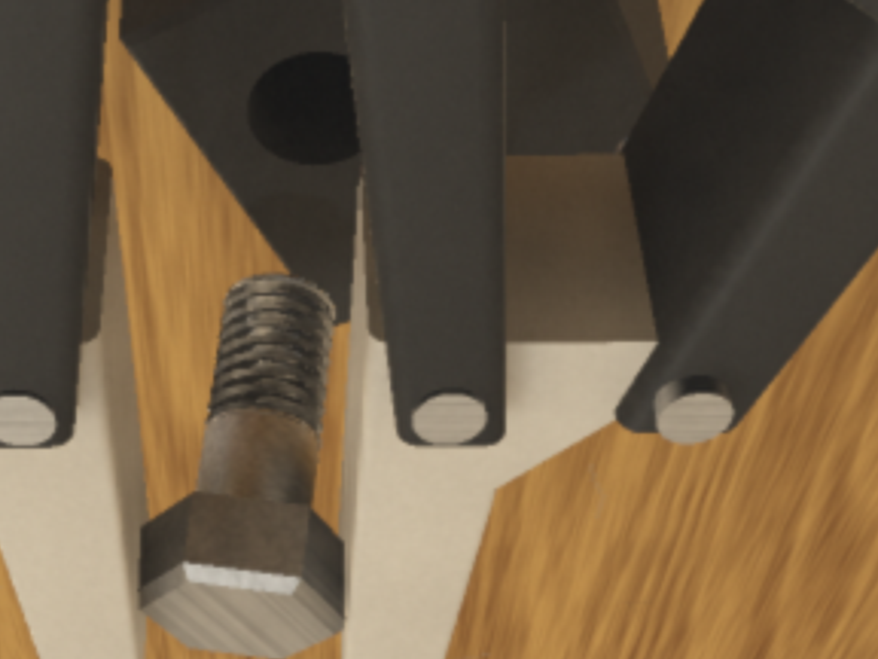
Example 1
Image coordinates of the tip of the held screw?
(280, 304)

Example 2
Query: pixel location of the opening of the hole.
(317, 110)

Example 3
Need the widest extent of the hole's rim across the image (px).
141 px

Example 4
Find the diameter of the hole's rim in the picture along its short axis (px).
113 px

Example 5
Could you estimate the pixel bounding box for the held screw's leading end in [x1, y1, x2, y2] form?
[225, 271, 335, 336]

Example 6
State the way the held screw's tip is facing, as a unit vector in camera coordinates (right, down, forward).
[0.12, -0.93, 0.34]

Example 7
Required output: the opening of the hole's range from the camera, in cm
13.8 cm

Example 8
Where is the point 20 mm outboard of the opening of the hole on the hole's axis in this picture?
(321, 295)

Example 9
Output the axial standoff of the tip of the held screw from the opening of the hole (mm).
9.4 mm

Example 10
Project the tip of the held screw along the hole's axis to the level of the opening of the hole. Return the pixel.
(279, 224)

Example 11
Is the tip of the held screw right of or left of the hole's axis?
left

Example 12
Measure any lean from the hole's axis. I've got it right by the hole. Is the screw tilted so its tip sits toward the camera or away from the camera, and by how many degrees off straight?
Tip toward the camera, 8°

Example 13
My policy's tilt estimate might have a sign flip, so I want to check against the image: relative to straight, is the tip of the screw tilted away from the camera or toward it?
The tip is tilted toward the camera.

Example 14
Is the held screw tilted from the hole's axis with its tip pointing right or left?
right

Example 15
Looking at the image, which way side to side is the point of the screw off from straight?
Right

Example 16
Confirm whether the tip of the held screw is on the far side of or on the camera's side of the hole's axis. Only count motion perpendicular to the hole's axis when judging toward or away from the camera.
far side
